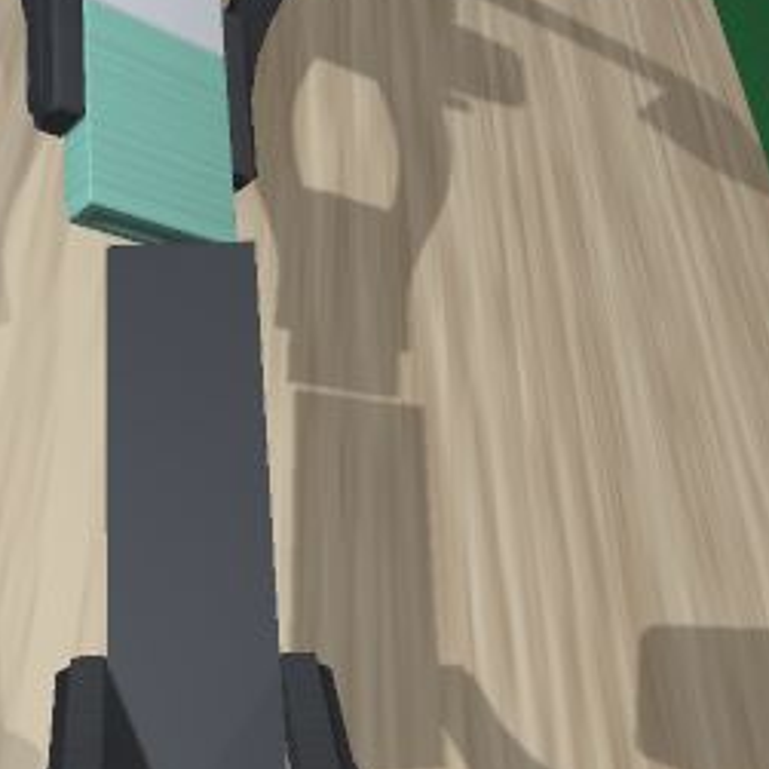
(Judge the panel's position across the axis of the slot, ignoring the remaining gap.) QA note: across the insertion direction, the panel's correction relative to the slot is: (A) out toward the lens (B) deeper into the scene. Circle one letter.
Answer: A
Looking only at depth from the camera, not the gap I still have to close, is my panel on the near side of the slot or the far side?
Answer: It's on the far side.
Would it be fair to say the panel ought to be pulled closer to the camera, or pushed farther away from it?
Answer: pulled
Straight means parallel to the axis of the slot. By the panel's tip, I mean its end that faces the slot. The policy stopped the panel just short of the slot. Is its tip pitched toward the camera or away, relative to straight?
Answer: Its tip is pitched away from the camera.
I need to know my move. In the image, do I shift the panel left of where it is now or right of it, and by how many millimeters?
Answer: Left of it, 4.2 mm
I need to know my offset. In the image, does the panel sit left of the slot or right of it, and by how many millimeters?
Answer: Right of it, 4.2 mm
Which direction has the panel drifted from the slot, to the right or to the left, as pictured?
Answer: It has drifted to the right.
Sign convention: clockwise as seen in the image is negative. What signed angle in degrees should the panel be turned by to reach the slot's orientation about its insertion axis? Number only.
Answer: -37
